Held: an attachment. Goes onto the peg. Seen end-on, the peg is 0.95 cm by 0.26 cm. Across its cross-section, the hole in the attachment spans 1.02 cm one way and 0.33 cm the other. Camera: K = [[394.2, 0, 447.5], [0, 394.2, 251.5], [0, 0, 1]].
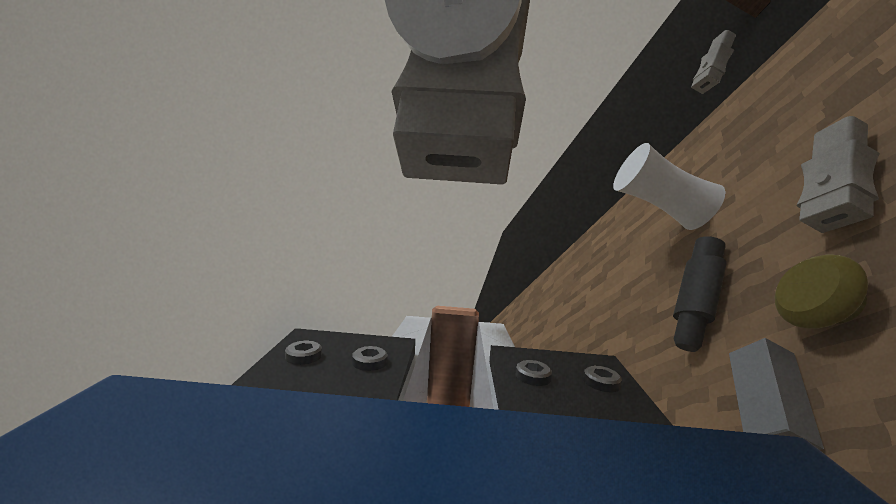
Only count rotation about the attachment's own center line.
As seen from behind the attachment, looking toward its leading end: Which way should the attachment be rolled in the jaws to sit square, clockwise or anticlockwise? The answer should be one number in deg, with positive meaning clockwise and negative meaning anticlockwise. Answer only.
4

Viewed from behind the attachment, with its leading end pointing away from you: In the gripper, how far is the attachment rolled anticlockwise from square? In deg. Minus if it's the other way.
4
